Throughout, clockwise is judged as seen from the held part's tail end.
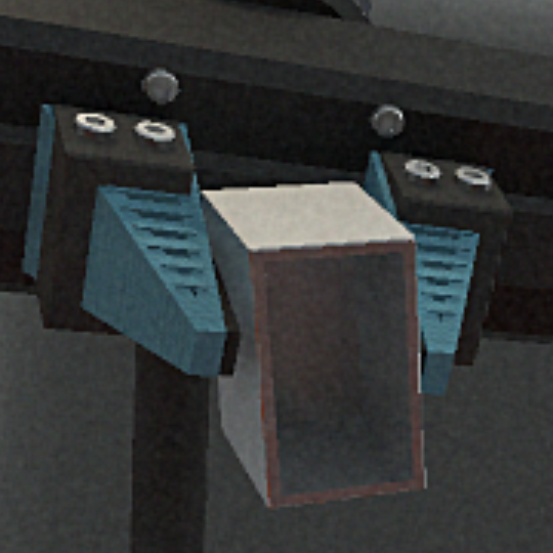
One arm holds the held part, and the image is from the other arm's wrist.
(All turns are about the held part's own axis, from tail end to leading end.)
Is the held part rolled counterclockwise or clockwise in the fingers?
clockwise
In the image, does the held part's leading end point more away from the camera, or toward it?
toward
